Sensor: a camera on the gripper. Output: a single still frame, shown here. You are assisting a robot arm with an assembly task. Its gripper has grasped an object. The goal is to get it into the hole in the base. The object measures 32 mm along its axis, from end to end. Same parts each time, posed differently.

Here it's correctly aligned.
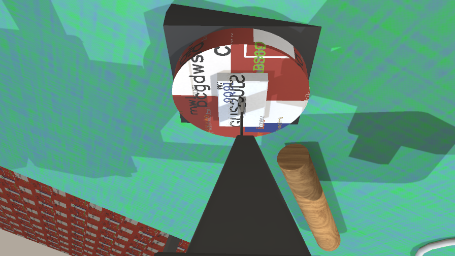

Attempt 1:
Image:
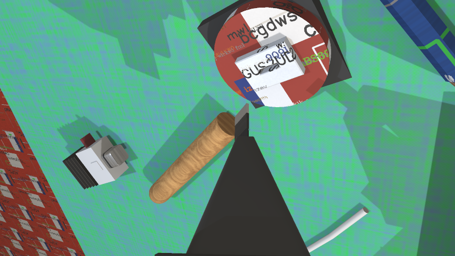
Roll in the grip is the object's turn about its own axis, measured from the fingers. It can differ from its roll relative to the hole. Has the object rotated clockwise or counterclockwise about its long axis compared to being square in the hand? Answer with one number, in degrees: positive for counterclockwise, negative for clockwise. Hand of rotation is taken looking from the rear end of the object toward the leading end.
-28
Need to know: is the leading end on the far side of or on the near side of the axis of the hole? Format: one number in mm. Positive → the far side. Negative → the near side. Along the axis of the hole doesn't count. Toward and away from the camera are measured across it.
-2.8
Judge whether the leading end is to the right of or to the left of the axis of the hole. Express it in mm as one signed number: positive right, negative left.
-3.5
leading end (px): (241, 110)
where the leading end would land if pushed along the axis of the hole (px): (262, 60)
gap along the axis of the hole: 29.7 mm

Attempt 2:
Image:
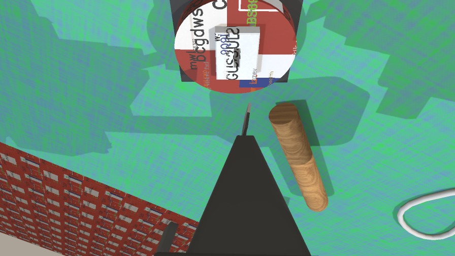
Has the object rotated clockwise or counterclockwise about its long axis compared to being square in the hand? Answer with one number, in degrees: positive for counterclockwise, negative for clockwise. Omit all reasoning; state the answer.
-9
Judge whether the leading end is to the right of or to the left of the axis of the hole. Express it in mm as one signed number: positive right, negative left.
3.5
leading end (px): (247, 110)
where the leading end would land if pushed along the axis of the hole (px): (246, 58)
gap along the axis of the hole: 25.5 mm

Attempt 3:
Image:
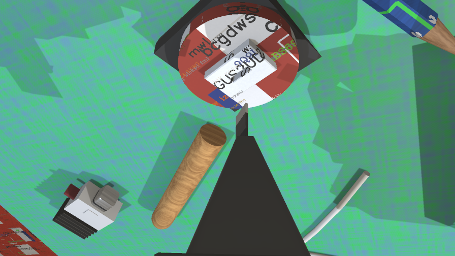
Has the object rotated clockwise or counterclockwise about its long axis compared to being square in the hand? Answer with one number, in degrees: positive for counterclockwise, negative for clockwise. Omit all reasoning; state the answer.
-22
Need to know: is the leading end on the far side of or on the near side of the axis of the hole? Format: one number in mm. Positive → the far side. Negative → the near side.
-3.9
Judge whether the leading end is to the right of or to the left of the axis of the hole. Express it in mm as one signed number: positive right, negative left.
0.2
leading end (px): (241, 110)
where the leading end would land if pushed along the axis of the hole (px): (240, 66)
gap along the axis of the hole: 21.9 mm

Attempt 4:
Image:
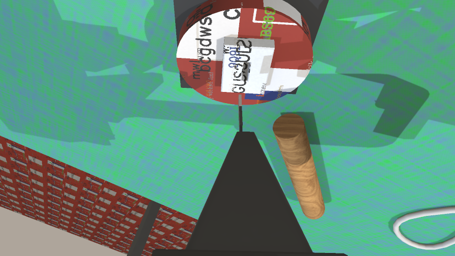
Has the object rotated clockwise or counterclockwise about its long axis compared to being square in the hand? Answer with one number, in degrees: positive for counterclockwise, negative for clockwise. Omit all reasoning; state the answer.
0
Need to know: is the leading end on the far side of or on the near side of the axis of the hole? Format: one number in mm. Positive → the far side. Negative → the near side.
-0.3
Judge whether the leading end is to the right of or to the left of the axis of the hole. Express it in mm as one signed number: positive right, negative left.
-1.9
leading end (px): (239, 100)
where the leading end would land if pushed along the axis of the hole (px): (240, 71)
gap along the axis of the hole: 12.3 mm

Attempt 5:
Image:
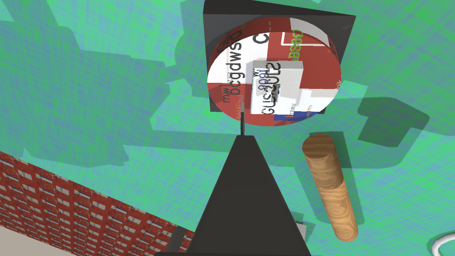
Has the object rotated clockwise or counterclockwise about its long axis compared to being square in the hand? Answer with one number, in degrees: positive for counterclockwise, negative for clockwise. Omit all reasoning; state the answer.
4
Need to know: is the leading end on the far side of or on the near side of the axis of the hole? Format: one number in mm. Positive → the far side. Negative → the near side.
-1.1
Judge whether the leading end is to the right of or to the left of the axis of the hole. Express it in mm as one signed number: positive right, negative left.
-10.8
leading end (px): (243, 110)
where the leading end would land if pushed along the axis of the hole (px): (243, 92)
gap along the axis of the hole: 8.0 mm

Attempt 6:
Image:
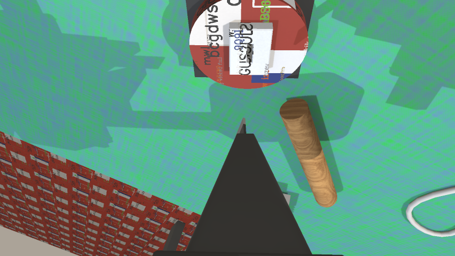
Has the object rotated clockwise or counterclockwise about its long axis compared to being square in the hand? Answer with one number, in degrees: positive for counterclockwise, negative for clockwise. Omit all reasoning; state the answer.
-18
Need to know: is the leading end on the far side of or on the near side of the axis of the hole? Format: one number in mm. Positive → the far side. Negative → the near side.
6.1
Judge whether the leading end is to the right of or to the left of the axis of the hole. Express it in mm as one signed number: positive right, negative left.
-3.5
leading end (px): (240, 127)
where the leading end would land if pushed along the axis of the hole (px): (240, 65)
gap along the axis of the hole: 30.9 mm

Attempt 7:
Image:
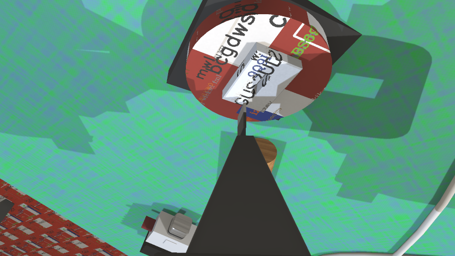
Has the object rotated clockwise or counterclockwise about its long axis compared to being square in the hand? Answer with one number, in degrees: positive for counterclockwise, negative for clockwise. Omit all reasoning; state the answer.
-13
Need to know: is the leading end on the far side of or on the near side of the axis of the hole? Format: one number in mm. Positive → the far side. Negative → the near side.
8.6
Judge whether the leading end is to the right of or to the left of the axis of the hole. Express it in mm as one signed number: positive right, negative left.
-6.4
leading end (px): (241, 110)
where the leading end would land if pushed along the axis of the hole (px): (241, 104)
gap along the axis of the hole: 2.6 mm
